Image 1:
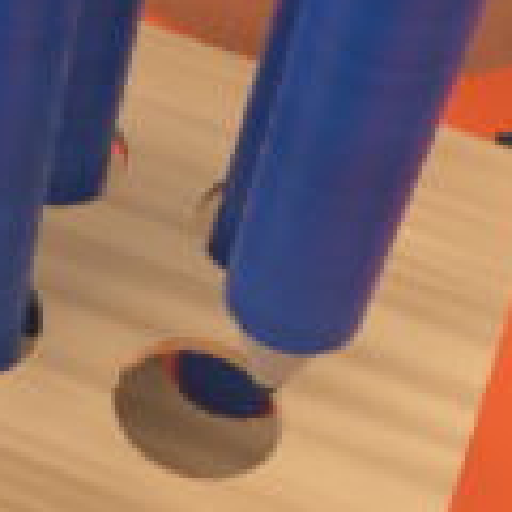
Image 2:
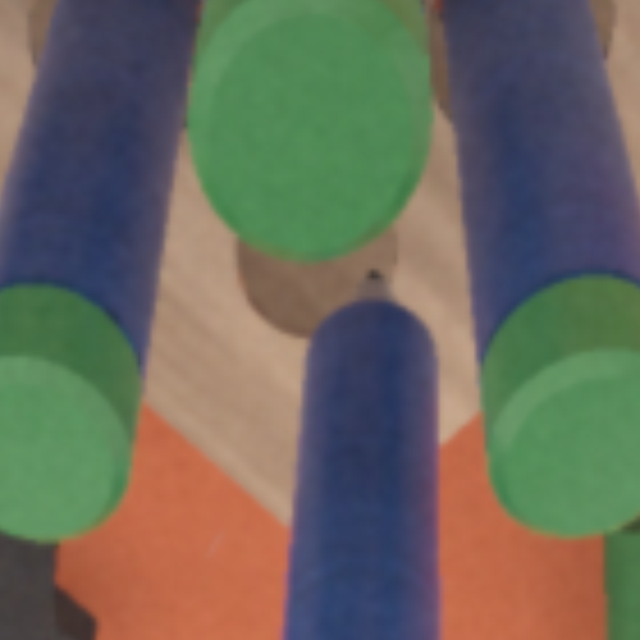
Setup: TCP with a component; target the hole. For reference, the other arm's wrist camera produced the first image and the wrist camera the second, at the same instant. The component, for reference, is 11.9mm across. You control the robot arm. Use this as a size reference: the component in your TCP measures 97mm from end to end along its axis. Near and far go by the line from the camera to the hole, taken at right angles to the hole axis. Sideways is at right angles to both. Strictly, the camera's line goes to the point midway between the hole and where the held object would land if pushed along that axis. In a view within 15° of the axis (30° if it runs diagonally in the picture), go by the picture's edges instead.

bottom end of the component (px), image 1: (261, 393)
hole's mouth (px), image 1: (198, 407)
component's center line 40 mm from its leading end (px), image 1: (361, 96)
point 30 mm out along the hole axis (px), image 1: (265, 187)
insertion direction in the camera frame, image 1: [-0.04, 0.67, 0.74]
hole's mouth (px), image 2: (316, 257)
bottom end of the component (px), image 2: (374, 276)
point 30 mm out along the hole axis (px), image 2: (312, 444)
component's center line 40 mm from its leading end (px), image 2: (363, 554)
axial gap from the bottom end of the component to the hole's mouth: 1.2 mm
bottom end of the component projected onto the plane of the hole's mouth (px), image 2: (374, 269)
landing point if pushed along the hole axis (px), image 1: (259, 401)
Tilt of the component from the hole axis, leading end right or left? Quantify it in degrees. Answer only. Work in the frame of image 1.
0°
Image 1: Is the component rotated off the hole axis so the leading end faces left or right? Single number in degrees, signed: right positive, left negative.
0
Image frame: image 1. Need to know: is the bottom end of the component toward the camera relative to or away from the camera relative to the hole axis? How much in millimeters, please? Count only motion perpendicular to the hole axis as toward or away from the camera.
away, 2.8 mm
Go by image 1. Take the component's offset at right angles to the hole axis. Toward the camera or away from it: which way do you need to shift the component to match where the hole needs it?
Toward
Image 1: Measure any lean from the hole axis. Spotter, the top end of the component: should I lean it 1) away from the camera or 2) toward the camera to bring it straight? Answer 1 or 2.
1
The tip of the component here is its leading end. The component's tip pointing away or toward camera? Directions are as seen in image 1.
away
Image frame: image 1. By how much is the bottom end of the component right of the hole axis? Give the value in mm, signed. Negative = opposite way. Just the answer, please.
4.9
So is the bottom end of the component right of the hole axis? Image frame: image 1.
yes
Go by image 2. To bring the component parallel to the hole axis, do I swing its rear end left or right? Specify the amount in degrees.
right, 2°
